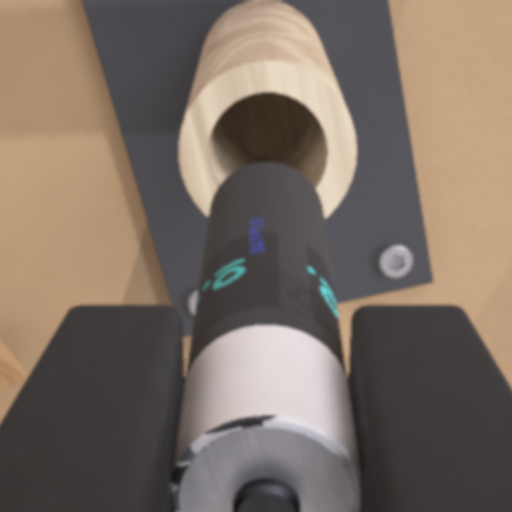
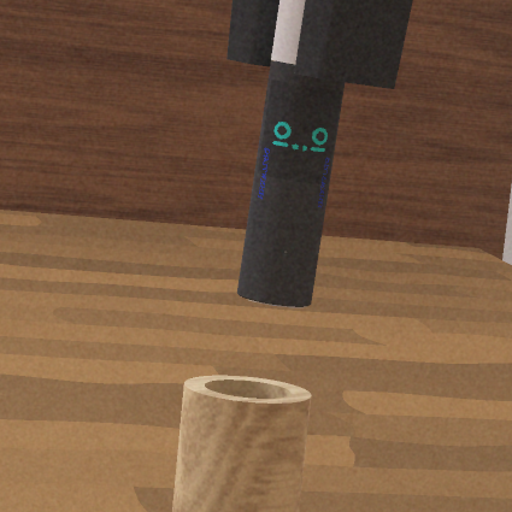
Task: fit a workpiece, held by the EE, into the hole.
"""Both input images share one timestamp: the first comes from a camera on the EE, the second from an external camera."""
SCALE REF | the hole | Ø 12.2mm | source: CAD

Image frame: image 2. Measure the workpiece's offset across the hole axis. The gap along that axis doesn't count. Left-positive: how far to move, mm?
2.4 mm

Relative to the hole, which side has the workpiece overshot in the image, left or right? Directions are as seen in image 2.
Right

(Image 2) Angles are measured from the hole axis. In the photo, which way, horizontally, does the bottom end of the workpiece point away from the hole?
Left

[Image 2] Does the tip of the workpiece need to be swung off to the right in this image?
Yes.

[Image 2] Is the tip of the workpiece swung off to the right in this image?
No.

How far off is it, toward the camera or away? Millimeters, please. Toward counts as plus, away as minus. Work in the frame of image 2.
-1.2 mm
